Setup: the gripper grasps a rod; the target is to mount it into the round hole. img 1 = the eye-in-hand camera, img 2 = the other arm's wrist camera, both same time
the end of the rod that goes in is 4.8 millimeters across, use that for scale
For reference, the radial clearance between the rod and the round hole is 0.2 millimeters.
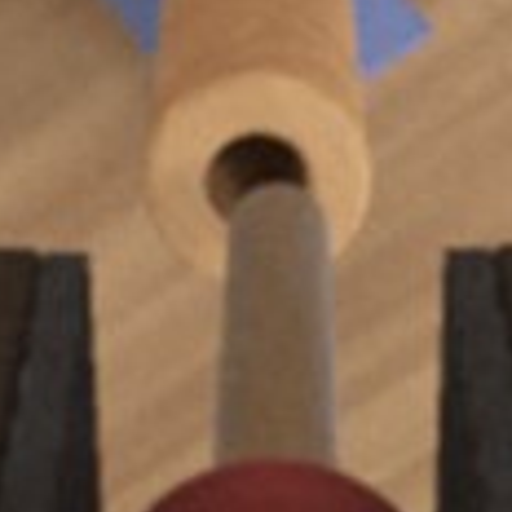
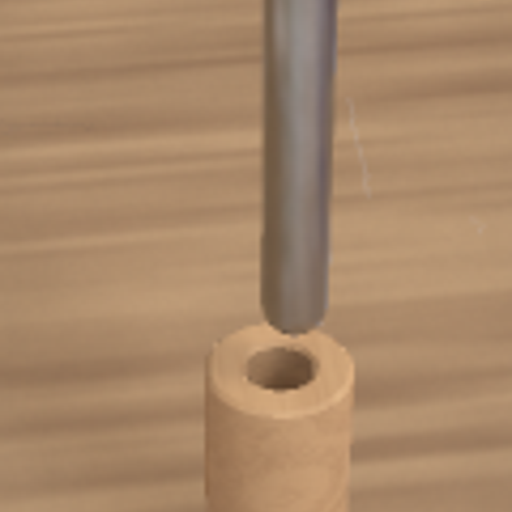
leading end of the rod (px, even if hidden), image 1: (279, 216)
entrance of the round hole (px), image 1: (256, 185)
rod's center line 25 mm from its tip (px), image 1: (275, 468)
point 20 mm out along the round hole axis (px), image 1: (256, 372)
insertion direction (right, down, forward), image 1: [0.02, -0.52, 0.86]
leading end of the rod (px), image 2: (293, 328)
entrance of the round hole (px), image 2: (279, 365)
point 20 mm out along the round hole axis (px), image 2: (284, 134)
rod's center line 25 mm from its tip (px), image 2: (300, 18)
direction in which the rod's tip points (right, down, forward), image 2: [0.02, 0.85, 0.53]
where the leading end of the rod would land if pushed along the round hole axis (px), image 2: (292, 369)
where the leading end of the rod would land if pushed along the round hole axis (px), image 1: (279, 185)
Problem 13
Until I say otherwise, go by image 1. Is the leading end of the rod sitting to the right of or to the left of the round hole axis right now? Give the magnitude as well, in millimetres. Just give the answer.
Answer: right, 1 mm
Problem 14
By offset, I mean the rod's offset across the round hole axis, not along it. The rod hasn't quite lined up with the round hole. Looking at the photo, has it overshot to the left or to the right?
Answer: It has overshot to the right.
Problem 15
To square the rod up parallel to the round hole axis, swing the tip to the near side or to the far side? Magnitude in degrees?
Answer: near side, 1°
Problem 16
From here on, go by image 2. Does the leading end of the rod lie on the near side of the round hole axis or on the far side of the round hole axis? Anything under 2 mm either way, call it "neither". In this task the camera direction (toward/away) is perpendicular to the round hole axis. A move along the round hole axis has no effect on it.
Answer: neither
